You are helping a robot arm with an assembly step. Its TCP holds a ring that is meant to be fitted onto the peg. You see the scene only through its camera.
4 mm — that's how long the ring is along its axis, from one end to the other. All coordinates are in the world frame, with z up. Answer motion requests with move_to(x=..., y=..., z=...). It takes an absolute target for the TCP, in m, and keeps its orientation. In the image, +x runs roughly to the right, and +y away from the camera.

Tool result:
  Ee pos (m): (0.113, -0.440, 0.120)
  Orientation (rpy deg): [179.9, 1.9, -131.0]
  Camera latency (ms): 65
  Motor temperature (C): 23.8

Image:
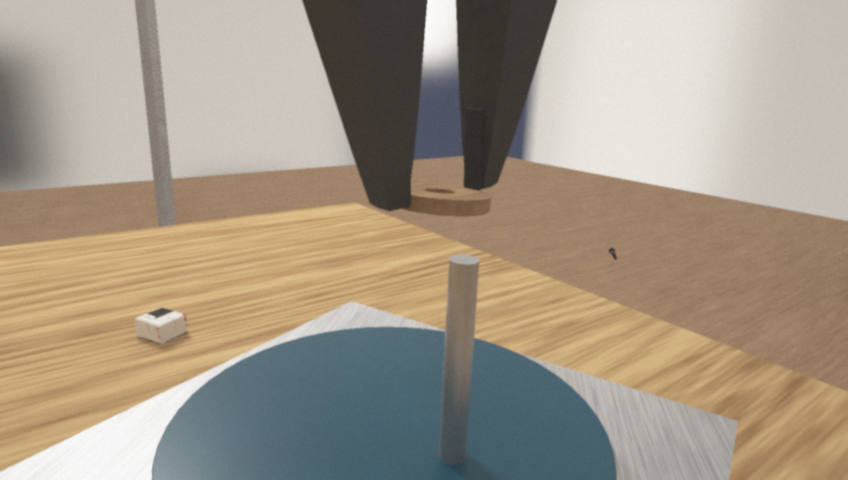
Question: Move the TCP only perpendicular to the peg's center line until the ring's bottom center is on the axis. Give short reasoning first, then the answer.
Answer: Now at (0.113, -0.440, 0.120)
Move by (0.007, -0.006, 0.000)
x: 0.113 + 0.007 = 0.120
y: -0.440 - 0.006 = -0.446
z: 0.120 + 0.000 = 0.120
=> move_to(x=0.120, y=-0.446, z=0.120)

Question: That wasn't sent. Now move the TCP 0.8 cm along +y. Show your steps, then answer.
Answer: Now at (0.113, -0.440, 0.120)
Move by (0.000, 0.008, 0.000)
x: 0.113 + 0.000 = 0.113
y: -0.440 + 0.008 = -0.432
z: 0.120 + 0.000 = 0.120
=> move_to(x=0.113, y=-0.432, z=0.120)
